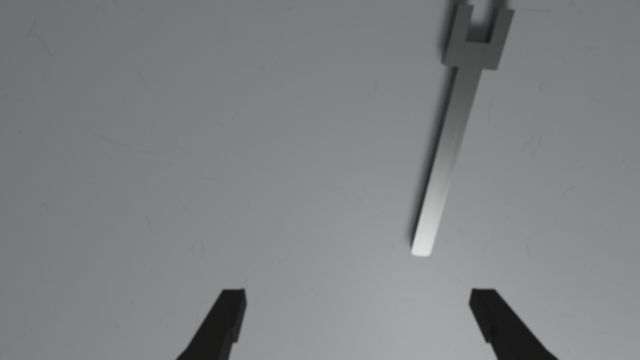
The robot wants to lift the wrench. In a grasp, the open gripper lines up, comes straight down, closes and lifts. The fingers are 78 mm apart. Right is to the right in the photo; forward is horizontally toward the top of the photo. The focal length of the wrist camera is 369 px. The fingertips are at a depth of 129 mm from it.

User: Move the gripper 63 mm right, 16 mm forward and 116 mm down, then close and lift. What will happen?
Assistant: The fingers miss it, and close on air.
